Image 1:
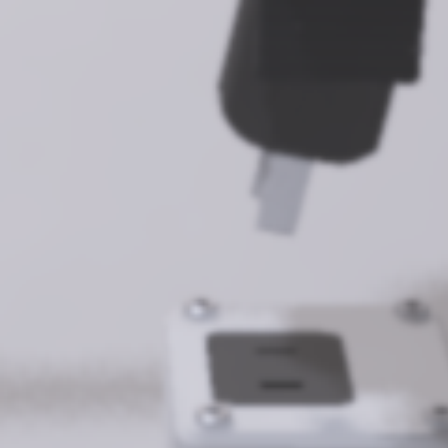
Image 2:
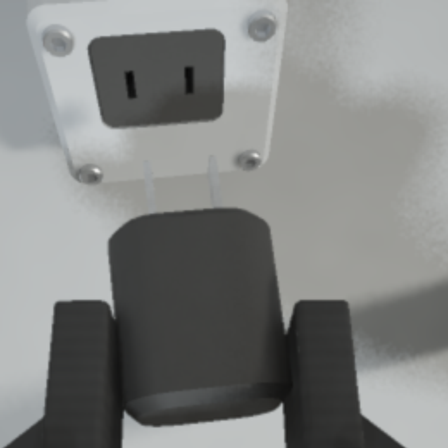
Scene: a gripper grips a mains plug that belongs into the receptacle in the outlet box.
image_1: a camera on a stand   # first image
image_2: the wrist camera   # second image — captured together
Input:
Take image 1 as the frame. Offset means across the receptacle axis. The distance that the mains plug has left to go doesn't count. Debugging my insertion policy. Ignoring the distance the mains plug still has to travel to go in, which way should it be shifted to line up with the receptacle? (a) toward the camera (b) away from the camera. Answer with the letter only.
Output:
a
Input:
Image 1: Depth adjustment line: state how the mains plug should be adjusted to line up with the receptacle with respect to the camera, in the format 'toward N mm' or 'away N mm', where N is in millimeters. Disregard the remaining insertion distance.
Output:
toward 1.2 mm
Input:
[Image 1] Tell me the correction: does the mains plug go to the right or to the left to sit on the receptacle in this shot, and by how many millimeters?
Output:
To the right, 2.1 millimeters
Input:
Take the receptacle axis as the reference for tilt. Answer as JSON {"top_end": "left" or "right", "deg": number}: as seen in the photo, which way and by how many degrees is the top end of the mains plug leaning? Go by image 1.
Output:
{"top_end": "right", "deg": 11.4}
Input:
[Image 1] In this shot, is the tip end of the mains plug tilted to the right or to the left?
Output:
It's tilted to the left.
